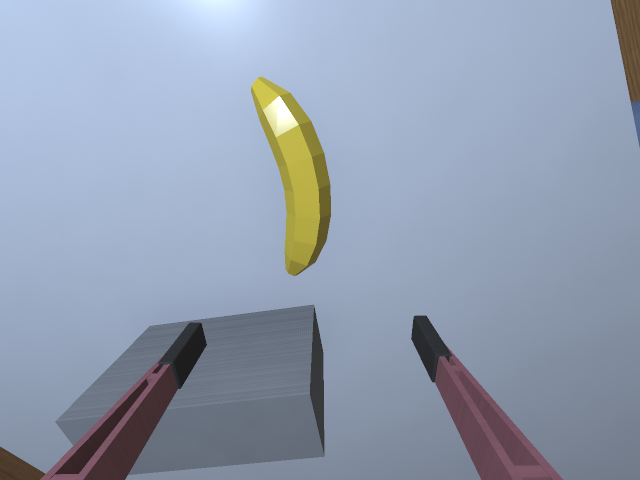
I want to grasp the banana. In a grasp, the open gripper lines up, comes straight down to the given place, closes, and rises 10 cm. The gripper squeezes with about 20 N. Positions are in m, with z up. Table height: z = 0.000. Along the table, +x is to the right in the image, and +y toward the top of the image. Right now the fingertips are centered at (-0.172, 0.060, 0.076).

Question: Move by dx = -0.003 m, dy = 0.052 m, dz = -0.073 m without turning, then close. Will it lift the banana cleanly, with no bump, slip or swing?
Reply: Yes

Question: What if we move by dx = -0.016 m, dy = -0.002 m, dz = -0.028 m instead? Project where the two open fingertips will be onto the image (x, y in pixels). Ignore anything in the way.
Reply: (199, 302) and (367, 297)

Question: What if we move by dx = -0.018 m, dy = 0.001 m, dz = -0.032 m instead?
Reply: (198, 295) and (364, 290)

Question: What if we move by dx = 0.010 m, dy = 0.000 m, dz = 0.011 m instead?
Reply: (214, 351) and (442, 345)

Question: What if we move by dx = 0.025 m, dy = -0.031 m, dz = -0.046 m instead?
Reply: (275, 323) and (418, 319)

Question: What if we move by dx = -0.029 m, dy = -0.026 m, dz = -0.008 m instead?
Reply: (167, 361) and (348, 356)

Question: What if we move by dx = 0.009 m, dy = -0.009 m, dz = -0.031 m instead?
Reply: (244, 311) and (407, 306)

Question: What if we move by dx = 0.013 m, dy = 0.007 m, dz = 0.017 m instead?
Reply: (214, 348) and (460, 341)

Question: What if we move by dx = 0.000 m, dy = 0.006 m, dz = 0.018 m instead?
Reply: (182, 352) and (429, 345)
